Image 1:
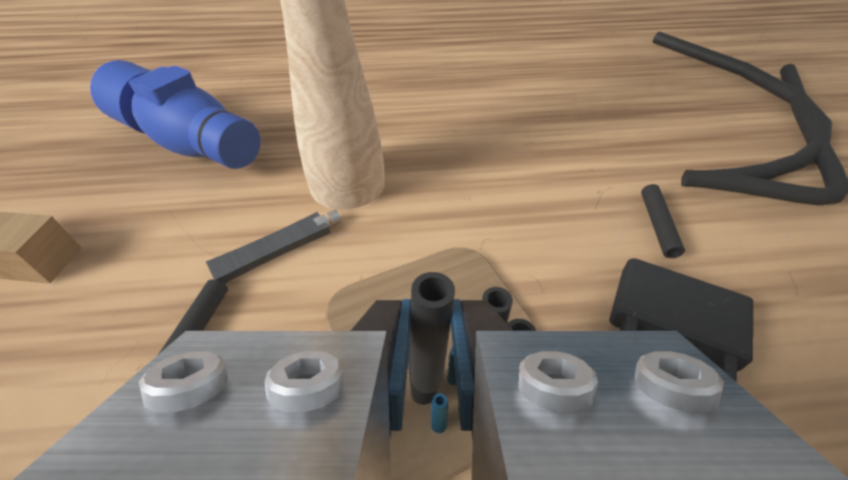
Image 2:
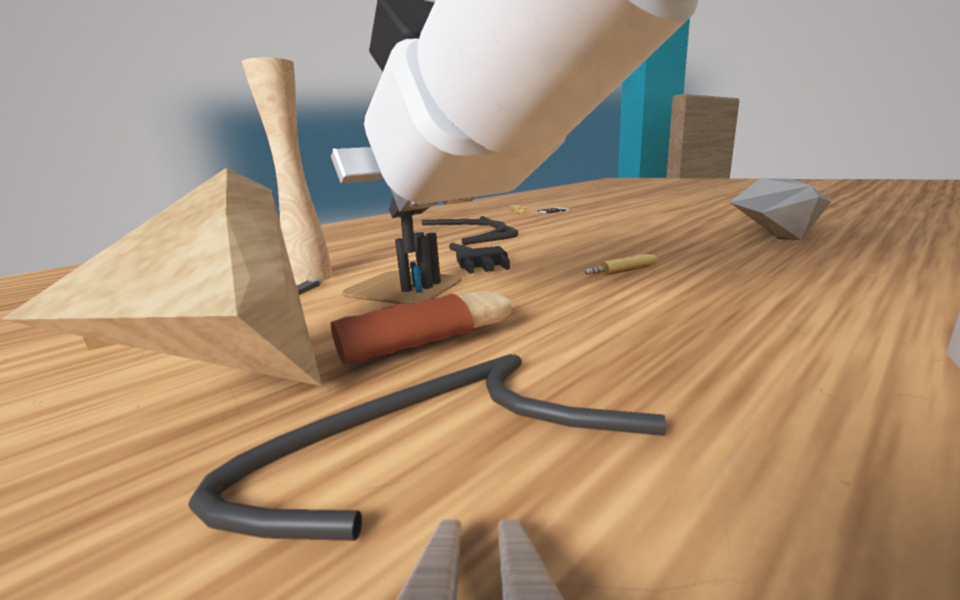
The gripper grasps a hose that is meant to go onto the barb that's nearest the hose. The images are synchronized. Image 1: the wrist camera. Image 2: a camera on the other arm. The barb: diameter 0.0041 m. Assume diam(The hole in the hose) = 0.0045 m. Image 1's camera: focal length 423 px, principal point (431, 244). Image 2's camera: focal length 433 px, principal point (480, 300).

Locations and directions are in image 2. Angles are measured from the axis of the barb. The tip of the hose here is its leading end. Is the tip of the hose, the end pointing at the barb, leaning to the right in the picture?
No
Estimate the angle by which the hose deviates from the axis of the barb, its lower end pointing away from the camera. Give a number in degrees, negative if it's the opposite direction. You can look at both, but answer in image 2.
-1
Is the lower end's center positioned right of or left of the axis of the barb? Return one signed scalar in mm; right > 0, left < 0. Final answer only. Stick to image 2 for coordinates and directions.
-3.0
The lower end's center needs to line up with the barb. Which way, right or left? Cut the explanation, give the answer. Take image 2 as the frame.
Right
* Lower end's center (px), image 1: (427, 378)
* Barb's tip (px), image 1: (440, 400)
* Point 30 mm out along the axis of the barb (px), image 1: (442, 330)
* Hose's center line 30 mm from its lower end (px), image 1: (432, 294)
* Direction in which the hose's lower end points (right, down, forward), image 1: [-0.04, 0.66, 0.75]
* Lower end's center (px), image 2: (409, 252)
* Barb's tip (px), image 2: (416, 266)
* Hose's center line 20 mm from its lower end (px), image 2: (406, 216)
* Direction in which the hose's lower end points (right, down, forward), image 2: [0.03, 0.95, 0.31]
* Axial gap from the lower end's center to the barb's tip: 8.9 mm
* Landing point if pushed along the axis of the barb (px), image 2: (411, 267)
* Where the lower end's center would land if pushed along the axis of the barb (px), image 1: (427, 395)
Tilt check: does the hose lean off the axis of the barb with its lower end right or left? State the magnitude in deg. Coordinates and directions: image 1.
Left, 2°
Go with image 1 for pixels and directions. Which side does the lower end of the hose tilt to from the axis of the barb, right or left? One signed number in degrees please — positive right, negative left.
-2
